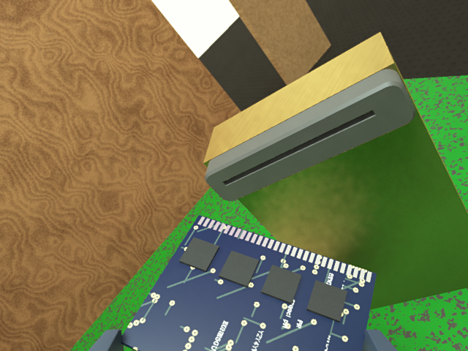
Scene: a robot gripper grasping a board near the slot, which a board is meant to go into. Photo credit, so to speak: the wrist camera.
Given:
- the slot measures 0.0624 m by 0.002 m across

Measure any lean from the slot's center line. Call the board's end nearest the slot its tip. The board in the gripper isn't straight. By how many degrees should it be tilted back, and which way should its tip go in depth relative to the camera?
3°, tip away from the camera
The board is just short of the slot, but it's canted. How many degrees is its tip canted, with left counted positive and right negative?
-17°
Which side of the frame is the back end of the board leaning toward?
Left
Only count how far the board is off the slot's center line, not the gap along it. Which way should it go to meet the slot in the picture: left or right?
Right
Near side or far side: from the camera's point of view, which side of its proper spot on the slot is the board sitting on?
Far side
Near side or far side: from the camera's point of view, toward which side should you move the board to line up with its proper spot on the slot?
Near side
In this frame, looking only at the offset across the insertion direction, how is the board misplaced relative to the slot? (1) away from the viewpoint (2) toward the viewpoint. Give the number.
1
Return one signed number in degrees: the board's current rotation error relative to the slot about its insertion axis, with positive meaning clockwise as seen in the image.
36
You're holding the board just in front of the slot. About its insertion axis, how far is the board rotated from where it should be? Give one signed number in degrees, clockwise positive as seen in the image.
+36°
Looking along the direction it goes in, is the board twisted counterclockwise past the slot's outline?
No.
